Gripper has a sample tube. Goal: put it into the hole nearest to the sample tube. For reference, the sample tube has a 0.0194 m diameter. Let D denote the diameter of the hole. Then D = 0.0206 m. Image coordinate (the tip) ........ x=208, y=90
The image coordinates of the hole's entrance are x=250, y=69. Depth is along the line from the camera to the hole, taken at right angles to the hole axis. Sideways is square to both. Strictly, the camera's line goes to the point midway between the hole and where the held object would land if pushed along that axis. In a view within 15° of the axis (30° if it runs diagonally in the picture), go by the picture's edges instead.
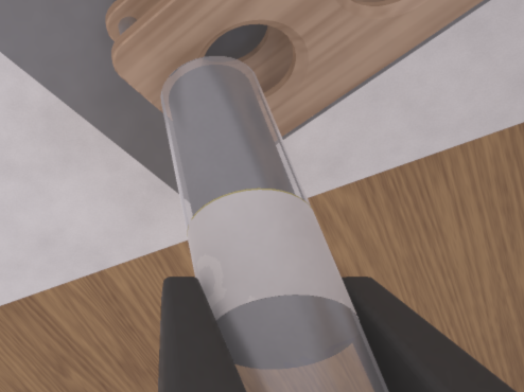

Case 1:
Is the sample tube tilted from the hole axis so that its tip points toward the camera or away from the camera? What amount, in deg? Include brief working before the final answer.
Tip at x=208, y=90
50 mm back along its center line: x=281, y=331
If it were straight, that would be at x=299, y=306
The difference has a component of 22.0 px away from the camera
At about 4.87 px/mm, that's 22.0 / 4.87 = 4.5 mm
Its rear end leans asin(4.5 / 50) = 5° that way, so its tip points toward the camera
Answer: 5° toward

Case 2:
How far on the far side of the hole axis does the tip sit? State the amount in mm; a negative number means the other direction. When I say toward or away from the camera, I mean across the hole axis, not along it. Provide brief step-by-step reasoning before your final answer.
Tip at x=208, y=90, hole at x=250, y=69
Gap along the axis ≈ 9.3 mm
Pushed straight in, it lands at x=198, y=67
Its miss has a component of 23.9 px toward the camera
Scale that way ≈ 3.78 px/mm
Offset = 23.9 / 3.78 = 6.3 mm
Answer: -6.3

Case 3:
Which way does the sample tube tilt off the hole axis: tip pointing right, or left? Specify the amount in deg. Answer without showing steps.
4° right
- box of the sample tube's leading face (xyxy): [164, 57, 252, 121]
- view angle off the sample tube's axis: 42°
